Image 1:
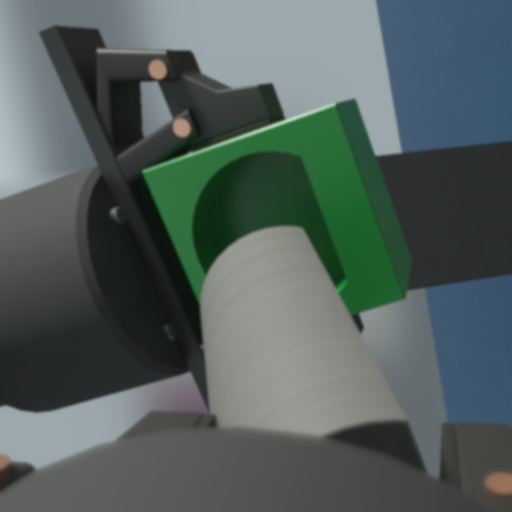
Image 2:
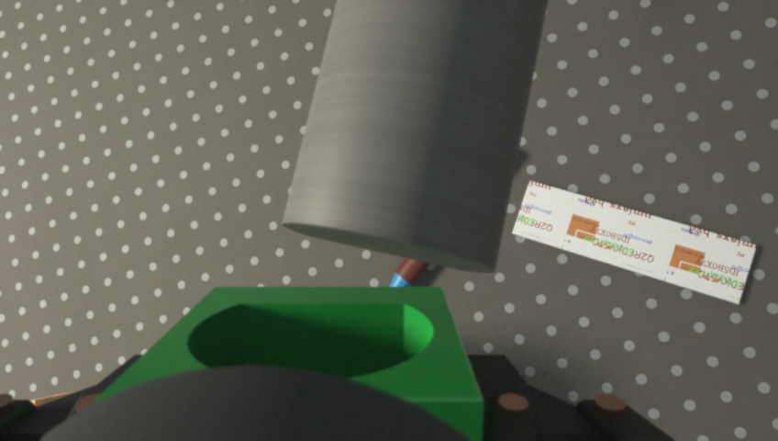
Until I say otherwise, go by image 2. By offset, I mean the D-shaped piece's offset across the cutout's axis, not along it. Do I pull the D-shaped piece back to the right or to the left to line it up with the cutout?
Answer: left
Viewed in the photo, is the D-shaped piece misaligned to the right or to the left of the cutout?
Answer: Right
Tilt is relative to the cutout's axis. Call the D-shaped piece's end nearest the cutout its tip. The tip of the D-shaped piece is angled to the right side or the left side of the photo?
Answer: It is angled to the left side.
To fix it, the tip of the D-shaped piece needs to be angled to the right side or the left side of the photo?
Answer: It needs to be angled to the right side.
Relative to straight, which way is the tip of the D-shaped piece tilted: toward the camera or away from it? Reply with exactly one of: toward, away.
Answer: toward
